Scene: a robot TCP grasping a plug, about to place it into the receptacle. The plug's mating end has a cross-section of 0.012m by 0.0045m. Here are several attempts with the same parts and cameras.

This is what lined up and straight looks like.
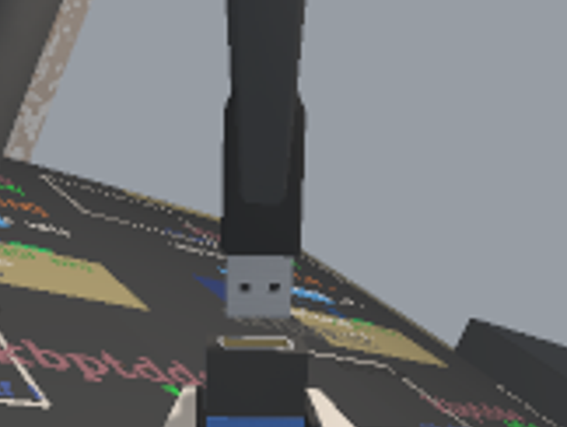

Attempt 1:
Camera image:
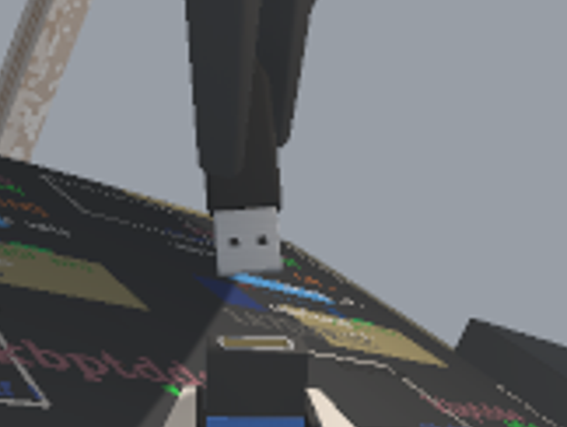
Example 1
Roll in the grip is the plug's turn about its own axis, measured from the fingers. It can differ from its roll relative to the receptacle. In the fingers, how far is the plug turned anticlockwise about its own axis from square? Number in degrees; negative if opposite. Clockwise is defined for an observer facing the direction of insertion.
32
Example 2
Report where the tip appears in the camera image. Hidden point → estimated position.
[250, 272]
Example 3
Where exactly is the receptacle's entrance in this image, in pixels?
[256, 343]
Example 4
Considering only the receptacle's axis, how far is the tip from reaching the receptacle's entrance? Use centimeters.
1.29 cm

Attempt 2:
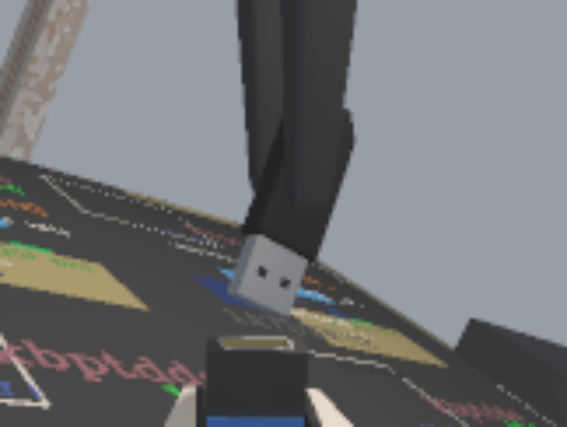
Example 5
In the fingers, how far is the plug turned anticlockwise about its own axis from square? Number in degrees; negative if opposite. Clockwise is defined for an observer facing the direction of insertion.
0
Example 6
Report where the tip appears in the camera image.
[257, 306]
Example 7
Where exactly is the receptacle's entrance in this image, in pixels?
[256, 343]
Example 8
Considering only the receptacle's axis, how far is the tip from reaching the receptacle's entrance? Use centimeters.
0.76 cm

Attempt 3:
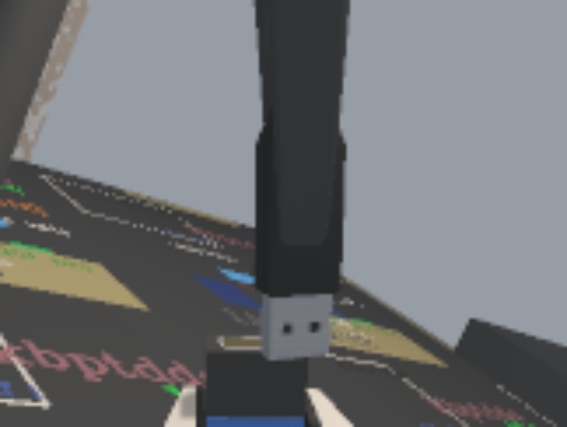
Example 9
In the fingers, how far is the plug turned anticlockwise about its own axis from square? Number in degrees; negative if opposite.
16
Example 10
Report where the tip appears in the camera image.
[294, 354]
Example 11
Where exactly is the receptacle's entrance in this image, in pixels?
[256, 343]
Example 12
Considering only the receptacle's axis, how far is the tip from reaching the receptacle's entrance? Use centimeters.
0.03 cm

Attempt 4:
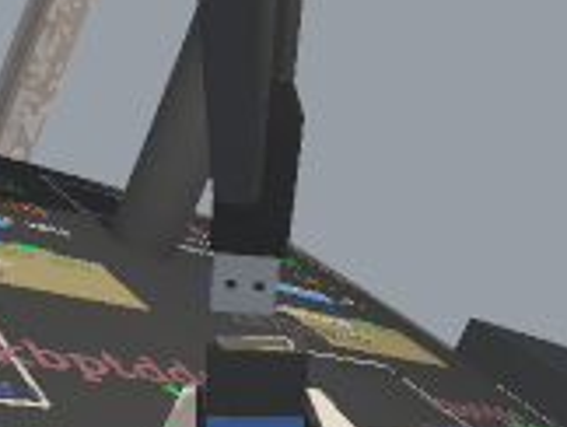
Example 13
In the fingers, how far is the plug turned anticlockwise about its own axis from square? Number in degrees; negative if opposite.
22
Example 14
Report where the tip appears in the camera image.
[240, 309]
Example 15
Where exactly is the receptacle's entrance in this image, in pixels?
[256, 343]
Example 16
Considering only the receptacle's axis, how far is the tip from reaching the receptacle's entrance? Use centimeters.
0.58 cm

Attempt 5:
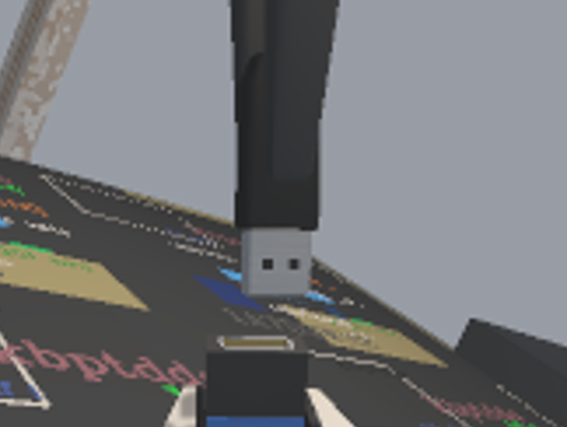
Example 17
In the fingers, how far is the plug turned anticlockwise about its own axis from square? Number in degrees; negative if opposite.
0
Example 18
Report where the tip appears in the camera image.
[275, 295]
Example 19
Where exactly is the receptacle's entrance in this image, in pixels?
[256, 343]
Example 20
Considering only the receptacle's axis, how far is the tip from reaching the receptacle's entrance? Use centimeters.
1.02 cm

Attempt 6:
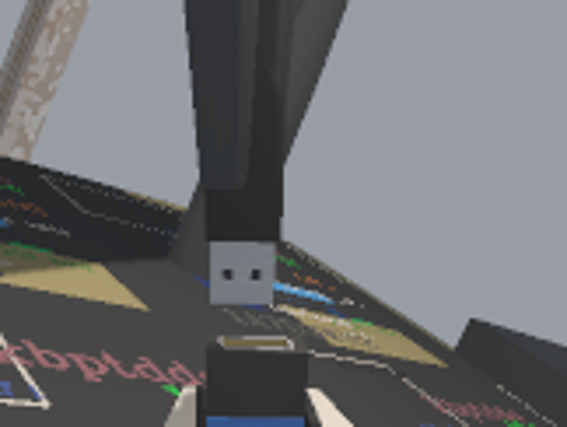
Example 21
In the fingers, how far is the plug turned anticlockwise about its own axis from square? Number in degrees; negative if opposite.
24
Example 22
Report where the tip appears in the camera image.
[240, 302]
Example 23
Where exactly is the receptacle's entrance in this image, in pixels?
[256, 343]
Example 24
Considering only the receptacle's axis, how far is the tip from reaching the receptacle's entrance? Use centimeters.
0.74 cm

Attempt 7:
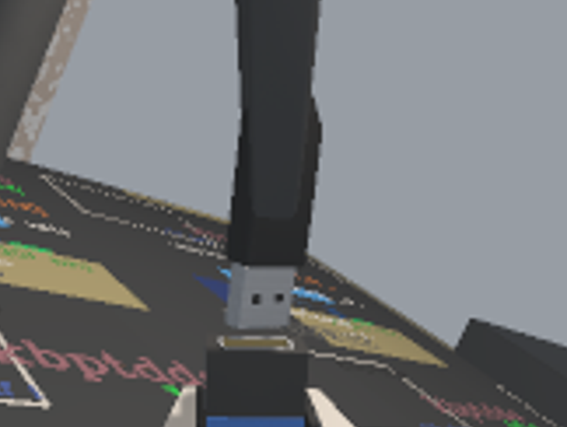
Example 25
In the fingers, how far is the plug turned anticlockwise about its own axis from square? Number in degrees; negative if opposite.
32
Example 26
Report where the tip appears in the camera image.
[256, 325]
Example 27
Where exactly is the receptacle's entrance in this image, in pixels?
[256, 343]
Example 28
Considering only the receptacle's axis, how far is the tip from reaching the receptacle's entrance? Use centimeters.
0.34 cm
